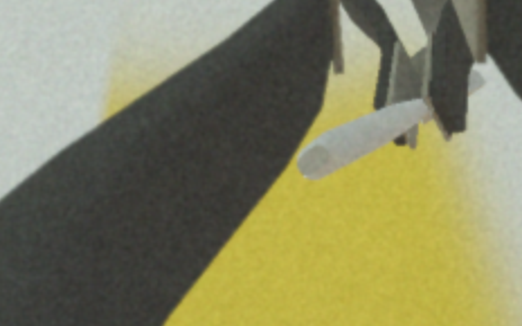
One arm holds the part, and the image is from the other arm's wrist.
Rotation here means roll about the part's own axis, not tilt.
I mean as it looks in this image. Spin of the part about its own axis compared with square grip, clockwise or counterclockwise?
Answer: Counterclockwise
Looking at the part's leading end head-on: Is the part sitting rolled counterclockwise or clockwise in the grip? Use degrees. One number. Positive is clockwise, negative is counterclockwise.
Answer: -22.2
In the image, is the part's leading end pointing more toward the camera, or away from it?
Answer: Toward
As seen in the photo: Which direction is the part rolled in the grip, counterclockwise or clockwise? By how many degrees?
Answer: 22.2 degrees counterclockwise
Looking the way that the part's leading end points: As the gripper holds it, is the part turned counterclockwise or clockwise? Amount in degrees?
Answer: 22.2 degrees clockwise
